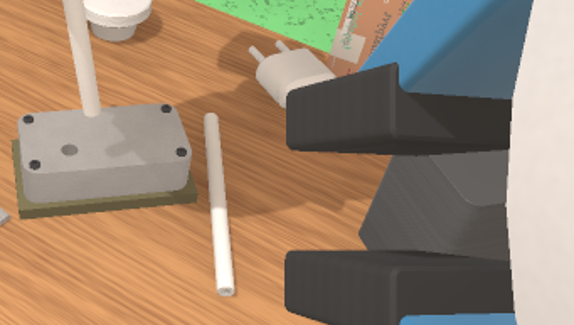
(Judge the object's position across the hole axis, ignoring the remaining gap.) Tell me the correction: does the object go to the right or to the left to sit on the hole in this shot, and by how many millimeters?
To the left, 10.0 millimeters

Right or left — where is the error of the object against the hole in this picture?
Right

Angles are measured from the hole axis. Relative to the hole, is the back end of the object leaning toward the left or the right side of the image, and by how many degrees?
Toward the left side, 9 degrees

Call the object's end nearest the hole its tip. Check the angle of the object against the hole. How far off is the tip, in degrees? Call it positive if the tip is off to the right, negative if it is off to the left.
+9°

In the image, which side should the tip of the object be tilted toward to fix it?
Left

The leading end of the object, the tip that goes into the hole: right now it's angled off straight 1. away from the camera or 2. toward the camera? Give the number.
1

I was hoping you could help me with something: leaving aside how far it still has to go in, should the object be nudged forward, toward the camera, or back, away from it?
back

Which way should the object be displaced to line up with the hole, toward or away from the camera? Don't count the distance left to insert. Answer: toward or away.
away

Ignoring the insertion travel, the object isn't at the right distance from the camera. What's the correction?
Move it farther from the camera.
